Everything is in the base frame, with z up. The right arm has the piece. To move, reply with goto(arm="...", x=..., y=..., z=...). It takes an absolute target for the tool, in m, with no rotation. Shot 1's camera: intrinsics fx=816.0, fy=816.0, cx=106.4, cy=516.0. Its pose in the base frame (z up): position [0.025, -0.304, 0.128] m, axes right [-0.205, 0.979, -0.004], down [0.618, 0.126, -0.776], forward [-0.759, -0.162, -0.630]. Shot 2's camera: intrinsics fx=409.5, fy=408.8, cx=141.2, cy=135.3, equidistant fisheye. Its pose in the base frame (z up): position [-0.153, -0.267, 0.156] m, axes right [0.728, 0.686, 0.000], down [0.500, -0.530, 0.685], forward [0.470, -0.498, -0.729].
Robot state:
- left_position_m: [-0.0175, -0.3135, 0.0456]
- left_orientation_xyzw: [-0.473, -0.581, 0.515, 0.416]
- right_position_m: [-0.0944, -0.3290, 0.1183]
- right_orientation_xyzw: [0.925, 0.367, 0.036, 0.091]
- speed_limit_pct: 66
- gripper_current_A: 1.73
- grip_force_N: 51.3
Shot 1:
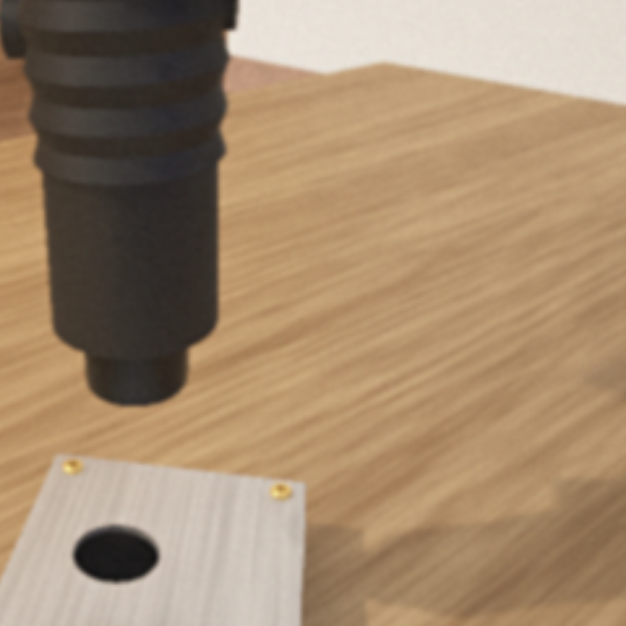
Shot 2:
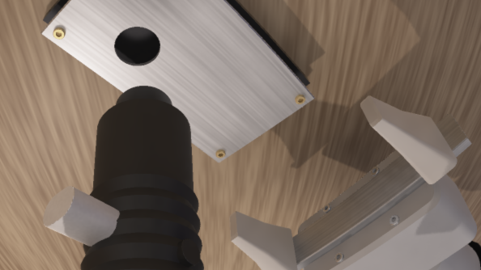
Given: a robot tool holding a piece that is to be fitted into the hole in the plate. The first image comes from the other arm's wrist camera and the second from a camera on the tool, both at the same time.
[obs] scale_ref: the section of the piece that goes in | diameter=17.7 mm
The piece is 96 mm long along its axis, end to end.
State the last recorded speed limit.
66%
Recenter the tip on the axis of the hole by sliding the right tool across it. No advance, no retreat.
goto(arm="right", x=-0.0944, y=-0.3325, z=0.1183)
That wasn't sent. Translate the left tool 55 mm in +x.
goto(arm="left", x=0.0375, y=-0.3135, z=0.0456)
